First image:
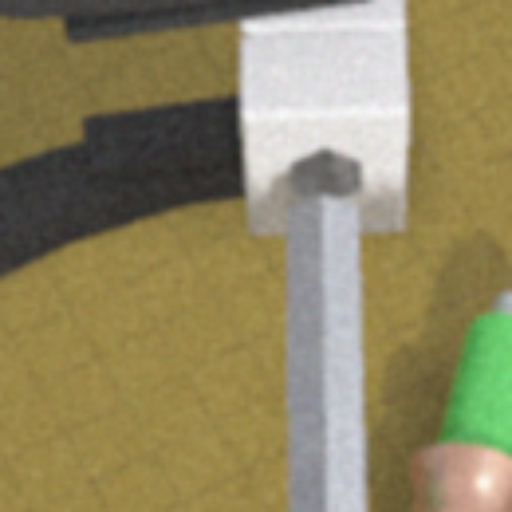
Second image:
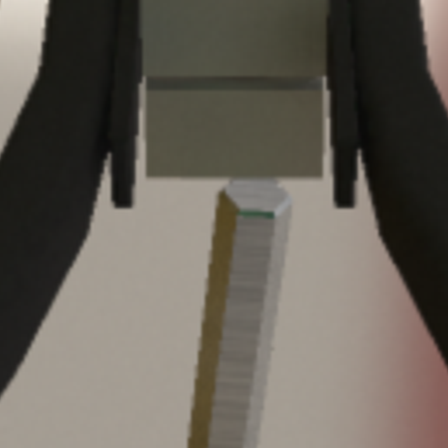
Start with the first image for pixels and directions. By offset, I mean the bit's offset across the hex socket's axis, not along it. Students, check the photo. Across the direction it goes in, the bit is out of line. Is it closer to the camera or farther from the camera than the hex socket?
Closer

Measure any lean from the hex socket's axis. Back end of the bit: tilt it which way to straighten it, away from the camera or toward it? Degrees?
Toward the camera, 6°

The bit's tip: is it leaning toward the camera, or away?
toward

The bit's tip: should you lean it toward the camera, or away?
away
